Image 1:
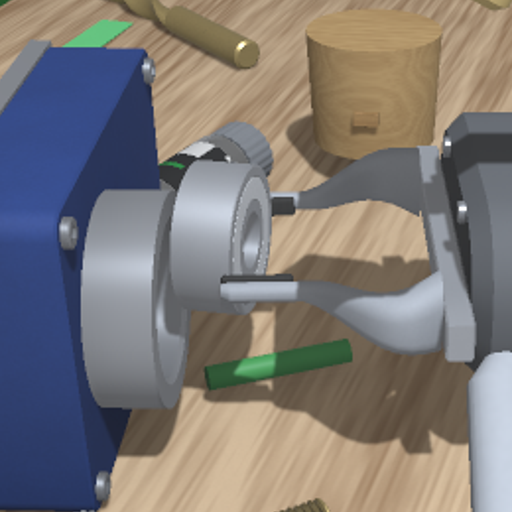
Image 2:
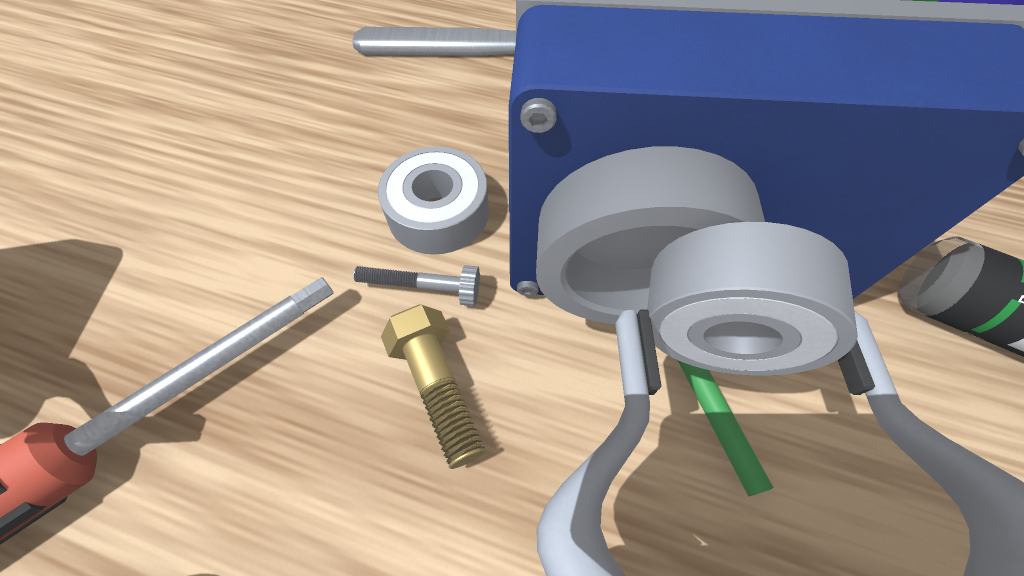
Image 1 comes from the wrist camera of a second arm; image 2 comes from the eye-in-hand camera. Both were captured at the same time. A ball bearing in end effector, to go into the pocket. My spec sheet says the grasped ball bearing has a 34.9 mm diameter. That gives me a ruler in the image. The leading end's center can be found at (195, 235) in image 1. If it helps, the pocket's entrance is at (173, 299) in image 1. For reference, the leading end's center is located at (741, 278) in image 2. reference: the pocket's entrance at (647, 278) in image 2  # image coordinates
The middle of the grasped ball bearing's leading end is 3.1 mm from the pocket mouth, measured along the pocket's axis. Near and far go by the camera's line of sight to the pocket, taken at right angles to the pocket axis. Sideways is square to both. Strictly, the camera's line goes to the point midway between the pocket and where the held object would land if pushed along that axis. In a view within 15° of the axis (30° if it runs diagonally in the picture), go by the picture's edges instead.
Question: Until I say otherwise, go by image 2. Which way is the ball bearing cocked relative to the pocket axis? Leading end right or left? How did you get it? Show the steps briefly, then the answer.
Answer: Leading end at (741, 278)
10 mm back along its center line: (741, 321)
If it were straight, that would be at (750, 323)
The difference has a component of 9.0 px left
At about 5.84 px/mm, that's 9.0 / 5.84 = 1.5 mm
Its rear end leans asin(1.5 / 10) = 9° that way, so its leading end points right
=> Right

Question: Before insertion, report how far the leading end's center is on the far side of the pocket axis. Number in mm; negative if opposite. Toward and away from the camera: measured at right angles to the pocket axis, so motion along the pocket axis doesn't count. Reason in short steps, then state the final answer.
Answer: Image 2: leading end at (741, 278), pocket at (647, 278)
Image 1: leading end at (195, 235), pocket at (173, 299)
Let g be the gap along the axis, d the offset away from image 2's camera, and s the offset to the right in image 2
s ≈ 18.3 mm
In image 2 it looks 1.5 mm out along the axis: 0.86 g + 0.5 d - 0.05 s = 1.5
In image 1 it looks -15.1 mm across the axis (down is positive): 0.59 d - 0.81 s = -15.1
Solving: g = 3.1 mm, d = -0.5 mm
=> -0.5

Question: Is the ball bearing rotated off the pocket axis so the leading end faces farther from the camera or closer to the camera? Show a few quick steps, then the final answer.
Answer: If it were straight, the ball bearing would be seen about 61° from end-on
It's seen about 56° from end-on
Its rear end leans 61 - 56 = 5° closer to the camera, so its leading end points farther from the camera
=> Farther

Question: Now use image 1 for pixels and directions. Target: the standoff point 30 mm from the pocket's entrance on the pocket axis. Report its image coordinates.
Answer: (306, 301)

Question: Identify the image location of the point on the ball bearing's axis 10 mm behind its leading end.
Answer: (236, 238)

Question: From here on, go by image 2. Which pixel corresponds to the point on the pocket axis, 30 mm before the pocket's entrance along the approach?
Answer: (658, 415)

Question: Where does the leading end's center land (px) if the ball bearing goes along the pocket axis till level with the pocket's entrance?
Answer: (739, 265)

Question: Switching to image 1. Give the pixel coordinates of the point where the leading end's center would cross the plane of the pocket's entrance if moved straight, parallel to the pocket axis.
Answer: (182, 234)

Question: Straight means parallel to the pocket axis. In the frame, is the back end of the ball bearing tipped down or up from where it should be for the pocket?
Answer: down

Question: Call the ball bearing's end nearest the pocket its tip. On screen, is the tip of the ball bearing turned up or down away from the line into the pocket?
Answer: up
